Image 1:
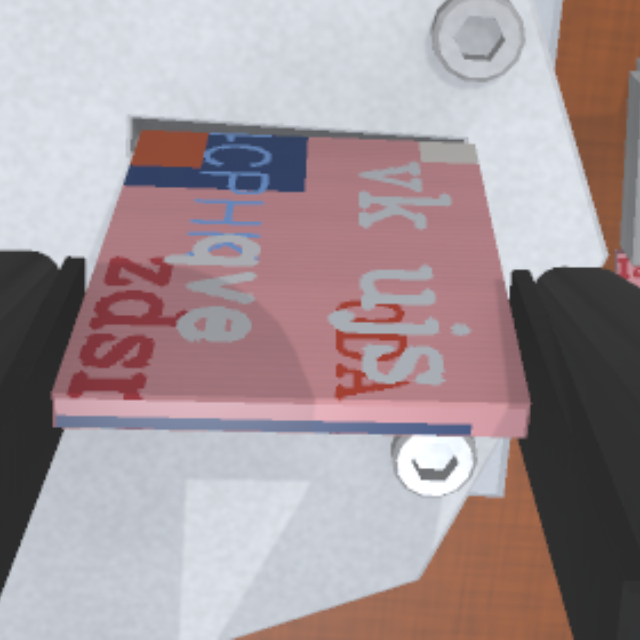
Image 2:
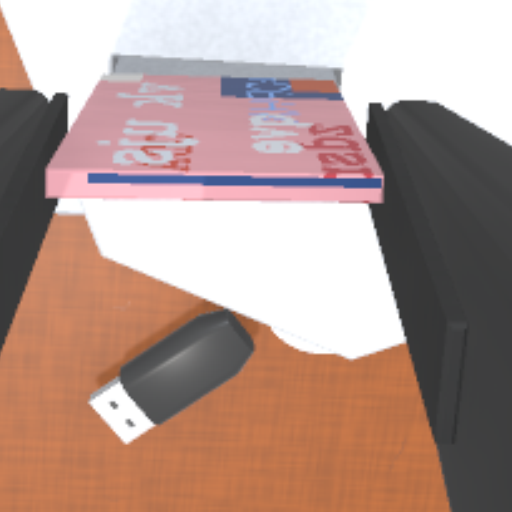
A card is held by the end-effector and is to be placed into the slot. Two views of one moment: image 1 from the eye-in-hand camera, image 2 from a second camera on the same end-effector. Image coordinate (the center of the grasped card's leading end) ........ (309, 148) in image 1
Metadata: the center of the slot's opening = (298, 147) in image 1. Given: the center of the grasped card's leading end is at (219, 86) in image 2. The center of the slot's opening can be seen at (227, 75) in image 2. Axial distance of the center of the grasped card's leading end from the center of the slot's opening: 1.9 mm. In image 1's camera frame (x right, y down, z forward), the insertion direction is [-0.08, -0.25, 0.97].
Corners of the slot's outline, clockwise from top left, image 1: (131, 118), (464, 141), (461, 174), (129, 153)
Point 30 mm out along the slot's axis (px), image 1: (287, 322)
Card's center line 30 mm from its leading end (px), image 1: (295, 394)
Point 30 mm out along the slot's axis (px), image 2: (224, 208)
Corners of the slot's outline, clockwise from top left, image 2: (111, 56), (342, 70), (340, 94), (110, 80)
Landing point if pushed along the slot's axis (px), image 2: (219, 80)
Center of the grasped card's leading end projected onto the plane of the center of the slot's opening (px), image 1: (309, 140)
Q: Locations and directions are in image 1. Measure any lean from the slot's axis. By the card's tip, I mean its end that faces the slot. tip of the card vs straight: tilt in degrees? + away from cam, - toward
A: -7°
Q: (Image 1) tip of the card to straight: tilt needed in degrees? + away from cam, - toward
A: +7°
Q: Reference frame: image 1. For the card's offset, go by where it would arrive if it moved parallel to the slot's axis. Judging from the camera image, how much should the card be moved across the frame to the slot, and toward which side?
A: 1 mm toward the left
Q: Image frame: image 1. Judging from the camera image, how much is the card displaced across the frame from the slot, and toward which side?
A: 1 mm toward the right
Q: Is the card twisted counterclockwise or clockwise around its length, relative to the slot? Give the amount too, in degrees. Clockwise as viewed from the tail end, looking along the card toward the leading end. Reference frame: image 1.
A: Counterclockwise, 2 degrees
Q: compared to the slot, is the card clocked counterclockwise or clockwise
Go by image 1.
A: counterclockwise
